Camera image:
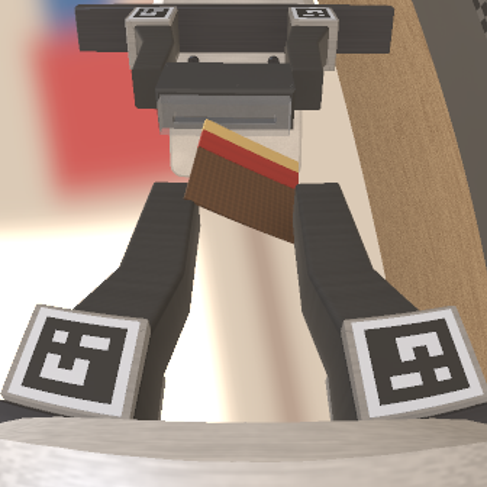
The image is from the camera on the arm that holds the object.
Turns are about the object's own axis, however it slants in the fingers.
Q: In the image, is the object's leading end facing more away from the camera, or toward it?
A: Away
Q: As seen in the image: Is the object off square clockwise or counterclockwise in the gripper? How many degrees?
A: Clockwise, 28.2°
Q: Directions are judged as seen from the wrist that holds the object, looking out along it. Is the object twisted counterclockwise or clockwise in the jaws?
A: Clockwise
